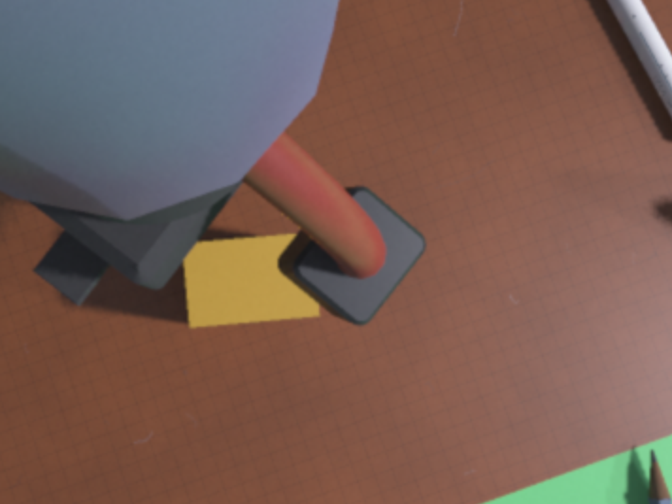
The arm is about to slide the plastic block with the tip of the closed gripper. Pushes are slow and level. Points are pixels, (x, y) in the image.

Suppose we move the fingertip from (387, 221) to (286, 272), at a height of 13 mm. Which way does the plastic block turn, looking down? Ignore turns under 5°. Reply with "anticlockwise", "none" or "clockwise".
none
